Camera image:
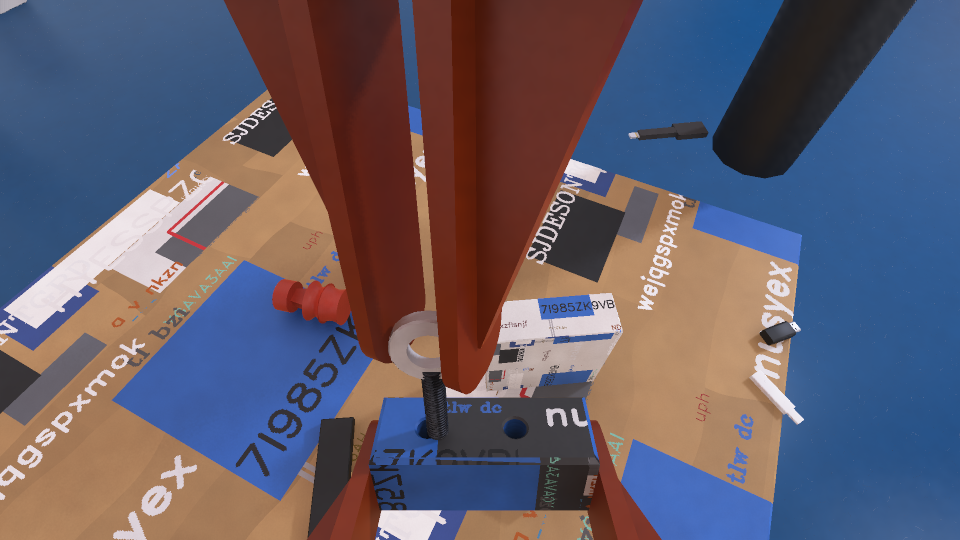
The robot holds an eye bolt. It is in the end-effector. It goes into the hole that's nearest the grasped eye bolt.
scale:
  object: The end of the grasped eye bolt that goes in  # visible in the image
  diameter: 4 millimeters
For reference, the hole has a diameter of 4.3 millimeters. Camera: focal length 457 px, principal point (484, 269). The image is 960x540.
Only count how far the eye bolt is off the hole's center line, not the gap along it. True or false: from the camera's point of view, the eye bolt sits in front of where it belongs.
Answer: True
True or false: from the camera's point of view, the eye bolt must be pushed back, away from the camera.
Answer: True
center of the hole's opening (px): (428, 427)
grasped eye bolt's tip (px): (438, 431)
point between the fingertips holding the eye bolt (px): (435, 361)
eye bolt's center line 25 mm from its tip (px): (428, 328)
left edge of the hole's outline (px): (416, 429)
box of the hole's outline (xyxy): [416, 417, 439, 437]
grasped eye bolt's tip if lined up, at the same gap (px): (428, 426)
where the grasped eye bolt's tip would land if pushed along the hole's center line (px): (438, 431)
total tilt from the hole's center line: 0°
